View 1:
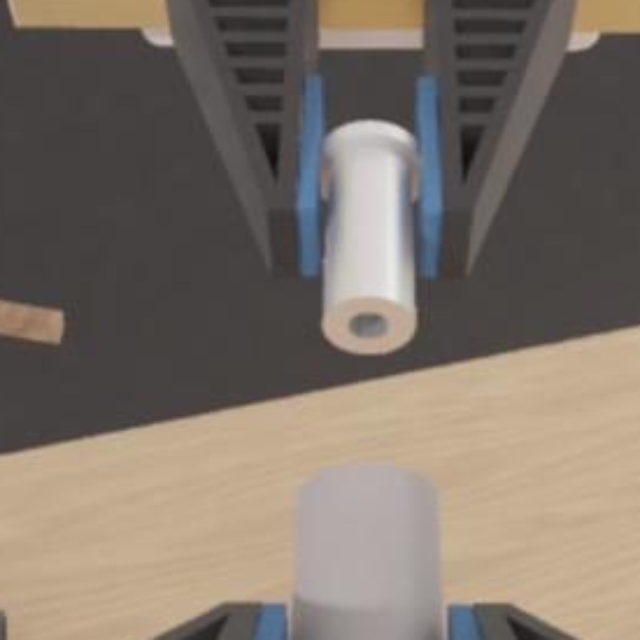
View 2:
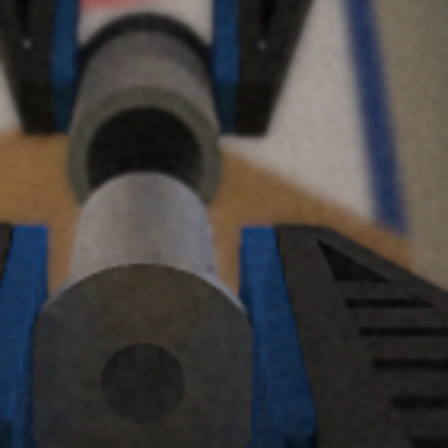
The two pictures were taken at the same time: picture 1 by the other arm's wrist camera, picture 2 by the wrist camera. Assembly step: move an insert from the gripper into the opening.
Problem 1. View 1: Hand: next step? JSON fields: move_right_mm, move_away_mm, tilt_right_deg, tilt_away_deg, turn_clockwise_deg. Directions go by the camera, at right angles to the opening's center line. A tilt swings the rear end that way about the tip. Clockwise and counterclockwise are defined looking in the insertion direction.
{"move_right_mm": 0.0, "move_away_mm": 0.0, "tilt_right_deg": 0, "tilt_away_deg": 0, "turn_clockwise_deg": 0}
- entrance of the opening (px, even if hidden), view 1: (368, 499)
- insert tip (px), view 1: (369, 326)
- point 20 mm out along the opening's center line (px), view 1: (369, 339)
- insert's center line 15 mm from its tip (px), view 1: (369, 227)
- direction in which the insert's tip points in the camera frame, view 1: [0.00, 0.83, -0.56]
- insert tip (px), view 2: (144, 240)
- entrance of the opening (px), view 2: (144, 163)
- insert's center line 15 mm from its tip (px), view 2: (143, 314)
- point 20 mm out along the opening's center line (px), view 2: (143, 232)
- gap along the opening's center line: 21.9 mm
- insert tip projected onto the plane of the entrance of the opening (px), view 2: (144, 163)
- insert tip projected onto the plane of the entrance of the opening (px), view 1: (367, 499)

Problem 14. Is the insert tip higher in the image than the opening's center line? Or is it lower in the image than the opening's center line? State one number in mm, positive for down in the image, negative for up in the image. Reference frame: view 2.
0.0
